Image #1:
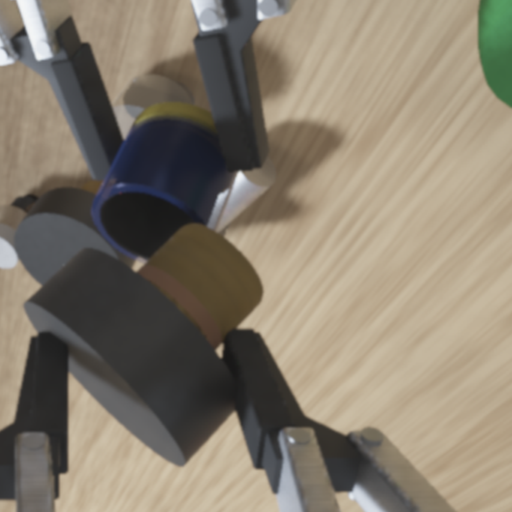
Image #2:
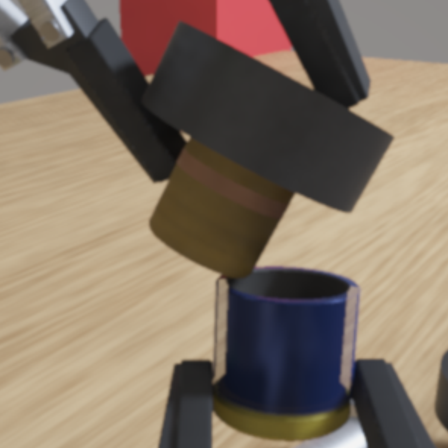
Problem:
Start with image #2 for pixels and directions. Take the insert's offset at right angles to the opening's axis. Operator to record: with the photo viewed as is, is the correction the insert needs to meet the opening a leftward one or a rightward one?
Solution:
Rightward
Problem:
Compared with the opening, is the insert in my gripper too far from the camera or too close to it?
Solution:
It's too far from the camera.
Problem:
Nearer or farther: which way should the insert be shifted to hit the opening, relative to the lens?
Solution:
Nearer
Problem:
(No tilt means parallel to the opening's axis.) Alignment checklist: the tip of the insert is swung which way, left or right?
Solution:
left
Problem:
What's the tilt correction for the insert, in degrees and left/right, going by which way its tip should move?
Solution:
26° right
